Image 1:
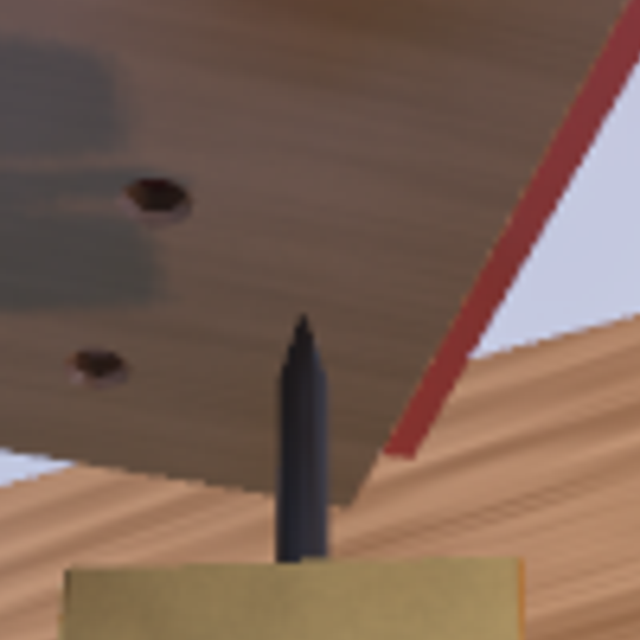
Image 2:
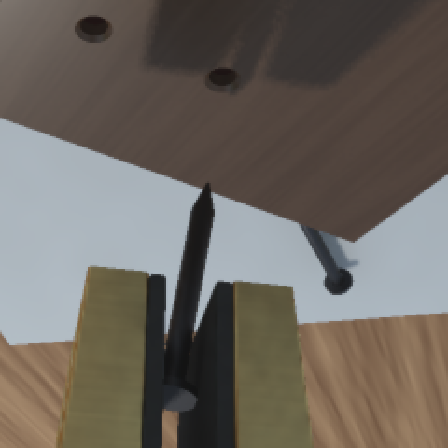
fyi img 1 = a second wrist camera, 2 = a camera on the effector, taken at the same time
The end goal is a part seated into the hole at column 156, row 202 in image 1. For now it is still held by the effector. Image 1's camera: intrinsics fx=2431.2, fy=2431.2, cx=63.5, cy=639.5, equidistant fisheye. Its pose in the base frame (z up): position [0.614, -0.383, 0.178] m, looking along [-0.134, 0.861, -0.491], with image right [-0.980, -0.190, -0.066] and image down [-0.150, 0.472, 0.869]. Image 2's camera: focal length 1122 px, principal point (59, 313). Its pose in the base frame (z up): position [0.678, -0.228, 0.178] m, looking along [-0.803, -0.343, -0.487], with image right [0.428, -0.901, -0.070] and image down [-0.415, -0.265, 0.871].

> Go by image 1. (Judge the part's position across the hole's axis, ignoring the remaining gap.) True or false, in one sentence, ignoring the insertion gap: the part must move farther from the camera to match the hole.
True, it must move farther from the camera.
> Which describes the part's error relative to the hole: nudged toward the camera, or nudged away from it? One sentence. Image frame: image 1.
It's nudged toward the camera.
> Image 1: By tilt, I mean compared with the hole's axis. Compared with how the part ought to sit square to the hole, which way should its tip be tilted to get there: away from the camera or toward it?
Away from the camera
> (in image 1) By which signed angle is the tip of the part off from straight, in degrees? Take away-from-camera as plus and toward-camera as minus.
-8.0°
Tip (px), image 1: (302, 316)
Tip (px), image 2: (208, 183)
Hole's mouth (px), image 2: (222, 80)
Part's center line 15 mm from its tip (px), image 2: (188, 292)
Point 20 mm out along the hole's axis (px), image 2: (222, 228)
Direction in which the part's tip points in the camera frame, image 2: [0.21, -0.85, 0.49]
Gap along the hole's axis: 8.4 mm
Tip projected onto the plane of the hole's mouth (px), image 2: (208, 126)
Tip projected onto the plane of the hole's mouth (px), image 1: (304, 195)
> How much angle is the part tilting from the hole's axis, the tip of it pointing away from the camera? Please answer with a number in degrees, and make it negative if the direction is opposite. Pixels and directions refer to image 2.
1.5
